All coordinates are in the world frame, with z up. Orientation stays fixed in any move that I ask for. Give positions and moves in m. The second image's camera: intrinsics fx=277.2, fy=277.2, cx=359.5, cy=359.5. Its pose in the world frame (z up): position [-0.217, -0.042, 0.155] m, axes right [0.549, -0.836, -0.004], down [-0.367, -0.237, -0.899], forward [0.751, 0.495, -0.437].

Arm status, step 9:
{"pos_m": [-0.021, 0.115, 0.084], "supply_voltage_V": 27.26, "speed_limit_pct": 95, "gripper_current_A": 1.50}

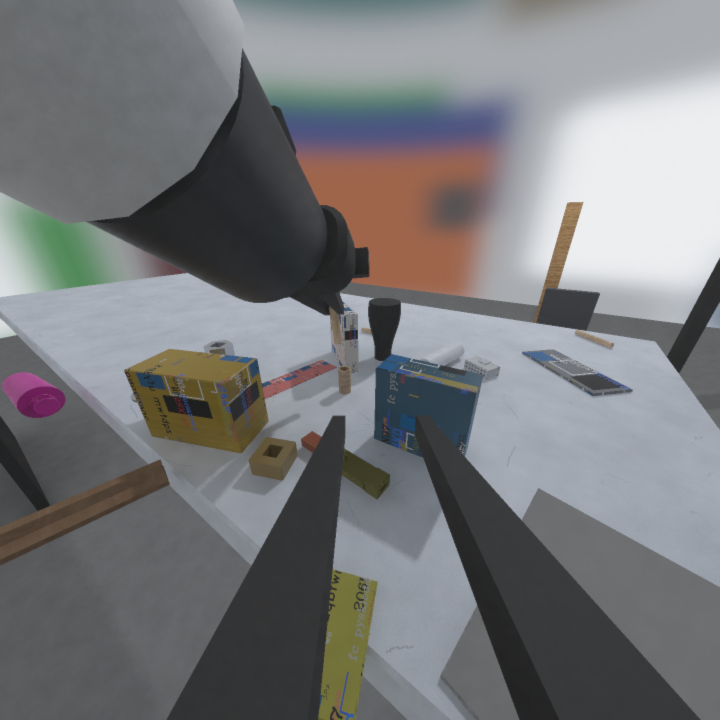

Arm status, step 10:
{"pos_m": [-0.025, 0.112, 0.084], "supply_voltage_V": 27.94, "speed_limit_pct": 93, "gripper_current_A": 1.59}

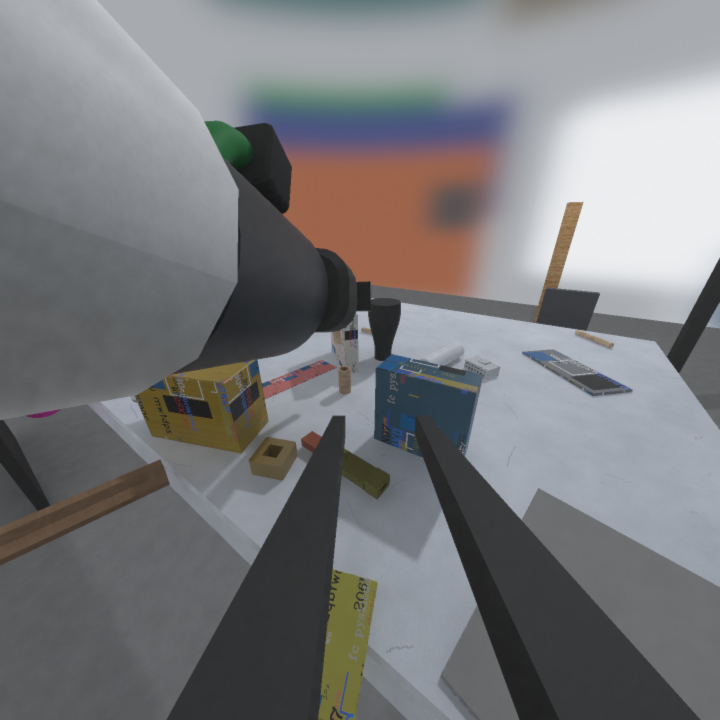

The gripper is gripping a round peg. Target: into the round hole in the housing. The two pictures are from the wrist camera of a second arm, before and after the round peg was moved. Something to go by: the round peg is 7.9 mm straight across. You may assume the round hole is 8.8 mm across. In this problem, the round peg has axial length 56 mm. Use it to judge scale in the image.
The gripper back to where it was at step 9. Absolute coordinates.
[-0.021, 0.115, 0.084]
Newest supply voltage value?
27.94 V
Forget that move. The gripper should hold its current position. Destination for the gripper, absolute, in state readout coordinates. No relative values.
[-0.025, 0.112, 0.084]
